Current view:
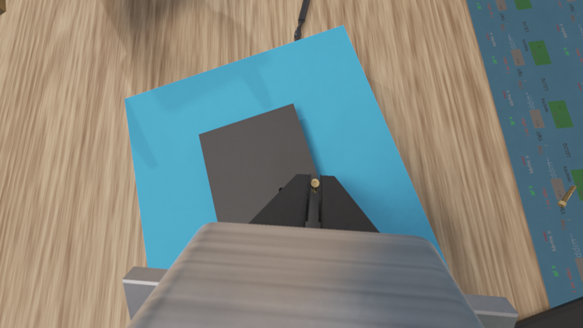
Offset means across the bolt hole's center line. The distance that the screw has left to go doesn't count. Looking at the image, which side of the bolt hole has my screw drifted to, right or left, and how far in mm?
Right, 20 mm
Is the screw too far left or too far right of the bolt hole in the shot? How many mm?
Right, 20 mm
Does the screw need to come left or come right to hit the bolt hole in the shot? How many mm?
Left, 20 mm
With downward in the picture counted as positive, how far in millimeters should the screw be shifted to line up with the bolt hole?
-2 mm
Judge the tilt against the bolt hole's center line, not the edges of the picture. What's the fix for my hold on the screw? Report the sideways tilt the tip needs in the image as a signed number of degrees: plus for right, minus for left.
3°
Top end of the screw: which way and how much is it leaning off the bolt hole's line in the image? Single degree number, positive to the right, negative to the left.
3°
